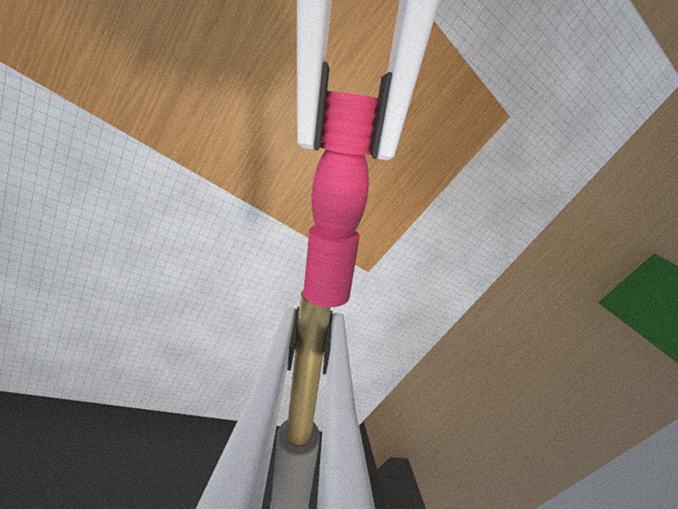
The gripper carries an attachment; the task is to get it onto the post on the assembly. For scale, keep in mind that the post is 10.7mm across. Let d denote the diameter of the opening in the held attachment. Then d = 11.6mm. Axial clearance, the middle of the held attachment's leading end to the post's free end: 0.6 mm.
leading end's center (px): (326, 294)
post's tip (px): (316, 294)
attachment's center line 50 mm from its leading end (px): (347, 137)
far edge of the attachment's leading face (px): (327, 283)
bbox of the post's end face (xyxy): [300, 286, 332, 304]
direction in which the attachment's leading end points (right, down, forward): [-0.13, 0.90, 0.41]
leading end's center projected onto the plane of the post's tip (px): (326, 296)
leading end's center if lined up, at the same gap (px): (316, 293)

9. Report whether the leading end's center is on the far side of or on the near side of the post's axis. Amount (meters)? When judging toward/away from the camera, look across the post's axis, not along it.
0.0000 m

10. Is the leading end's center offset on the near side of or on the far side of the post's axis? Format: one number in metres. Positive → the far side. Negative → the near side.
0.0000

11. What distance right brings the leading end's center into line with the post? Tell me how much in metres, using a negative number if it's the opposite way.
-0.0033
